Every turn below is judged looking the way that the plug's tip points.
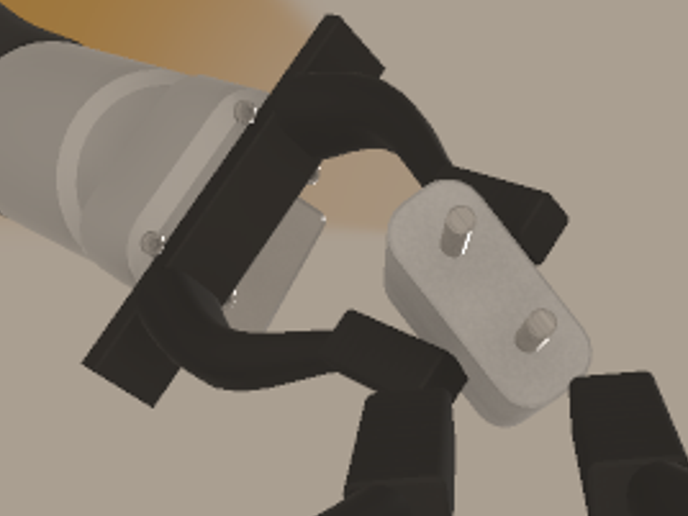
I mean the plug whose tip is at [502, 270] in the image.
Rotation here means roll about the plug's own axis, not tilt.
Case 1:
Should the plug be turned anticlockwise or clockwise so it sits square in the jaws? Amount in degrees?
20° clockwise
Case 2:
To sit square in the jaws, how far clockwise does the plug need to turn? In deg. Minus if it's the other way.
20
